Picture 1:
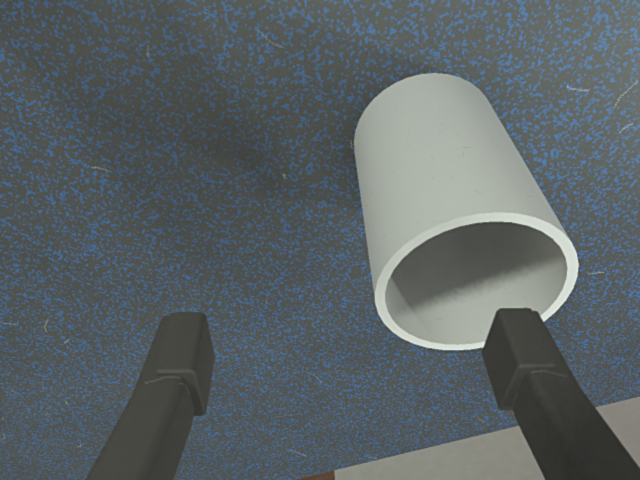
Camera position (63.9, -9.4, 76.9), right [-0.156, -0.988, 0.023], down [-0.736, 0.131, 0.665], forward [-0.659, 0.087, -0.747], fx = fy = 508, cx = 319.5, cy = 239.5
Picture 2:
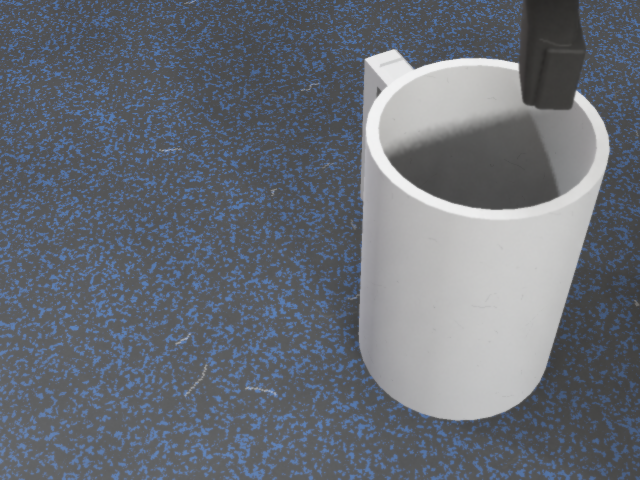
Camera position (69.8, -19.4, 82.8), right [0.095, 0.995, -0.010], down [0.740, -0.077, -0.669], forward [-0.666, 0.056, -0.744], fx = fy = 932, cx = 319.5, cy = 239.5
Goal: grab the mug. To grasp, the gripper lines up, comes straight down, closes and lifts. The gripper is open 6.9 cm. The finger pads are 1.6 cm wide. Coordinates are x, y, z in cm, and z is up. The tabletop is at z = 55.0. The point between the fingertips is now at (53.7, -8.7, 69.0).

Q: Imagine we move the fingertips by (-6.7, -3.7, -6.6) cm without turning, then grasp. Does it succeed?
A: Yes
